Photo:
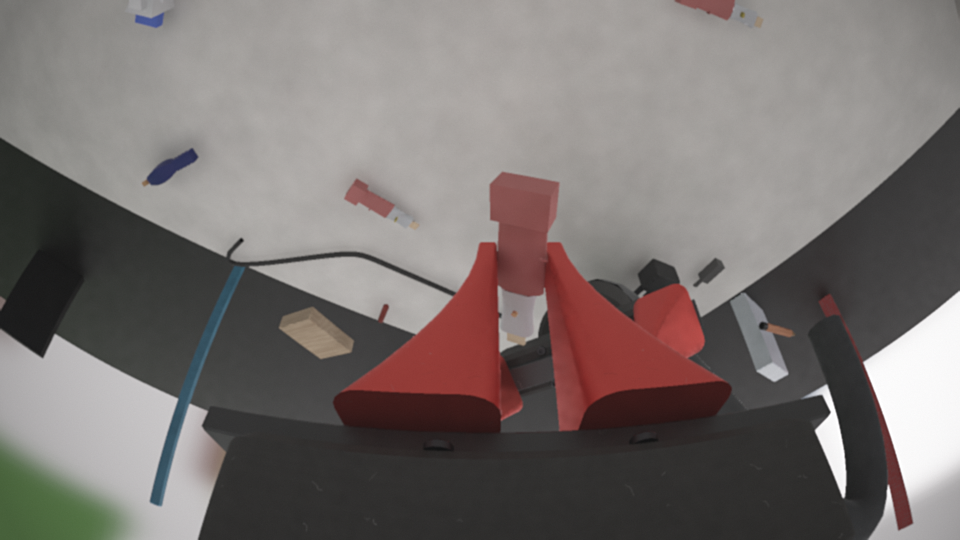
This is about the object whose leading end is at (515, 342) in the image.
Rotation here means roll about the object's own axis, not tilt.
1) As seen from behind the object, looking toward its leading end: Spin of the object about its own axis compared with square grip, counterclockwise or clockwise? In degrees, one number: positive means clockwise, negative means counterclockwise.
23

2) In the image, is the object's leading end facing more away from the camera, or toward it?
Away

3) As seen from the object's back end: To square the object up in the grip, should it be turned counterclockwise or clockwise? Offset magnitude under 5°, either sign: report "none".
Counterclockwise

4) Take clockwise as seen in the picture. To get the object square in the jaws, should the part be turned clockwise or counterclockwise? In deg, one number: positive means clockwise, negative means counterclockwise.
-23

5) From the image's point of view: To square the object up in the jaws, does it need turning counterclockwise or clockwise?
Counterclockwise
